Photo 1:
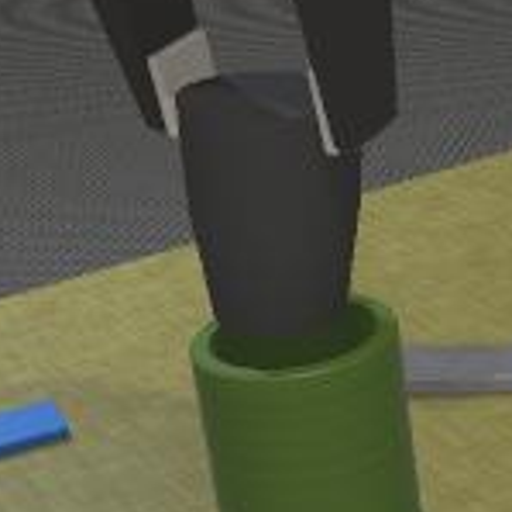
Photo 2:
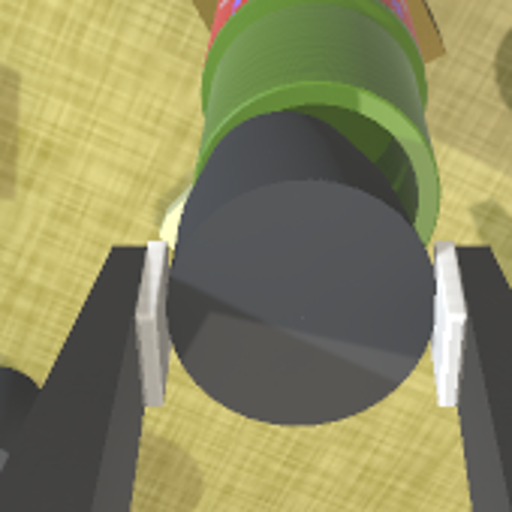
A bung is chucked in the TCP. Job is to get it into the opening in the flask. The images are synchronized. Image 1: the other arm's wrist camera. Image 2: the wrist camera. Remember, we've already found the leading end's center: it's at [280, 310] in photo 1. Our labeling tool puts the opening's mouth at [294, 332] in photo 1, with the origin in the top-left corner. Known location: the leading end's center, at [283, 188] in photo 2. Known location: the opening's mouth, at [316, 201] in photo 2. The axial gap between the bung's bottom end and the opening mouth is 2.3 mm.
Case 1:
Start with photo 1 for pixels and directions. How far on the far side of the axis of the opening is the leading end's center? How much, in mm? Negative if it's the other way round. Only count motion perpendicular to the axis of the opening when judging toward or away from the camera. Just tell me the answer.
5.5
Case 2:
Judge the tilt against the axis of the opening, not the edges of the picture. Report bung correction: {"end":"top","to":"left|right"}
{"end":"top","to":"left"}
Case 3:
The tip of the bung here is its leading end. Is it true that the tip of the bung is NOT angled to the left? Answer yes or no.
no
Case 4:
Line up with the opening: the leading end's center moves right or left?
right
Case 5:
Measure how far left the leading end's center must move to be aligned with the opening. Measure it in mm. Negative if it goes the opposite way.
-1.8
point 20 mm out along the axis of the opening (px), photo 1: [278, 228]
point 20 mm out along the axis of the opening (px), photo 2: [318, 261]
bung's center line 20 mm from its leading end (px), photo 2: [291, 240]
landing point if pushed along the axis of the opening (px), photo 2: [283, 182]
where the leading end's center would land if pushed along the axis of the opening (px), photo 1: [282, 322]
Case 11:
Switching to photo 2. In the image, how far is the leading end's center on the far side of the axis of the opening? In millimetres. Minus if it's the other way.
-3.0
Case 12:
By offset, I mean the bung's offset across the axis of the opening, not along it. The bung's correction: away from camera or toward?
Away from the camera.
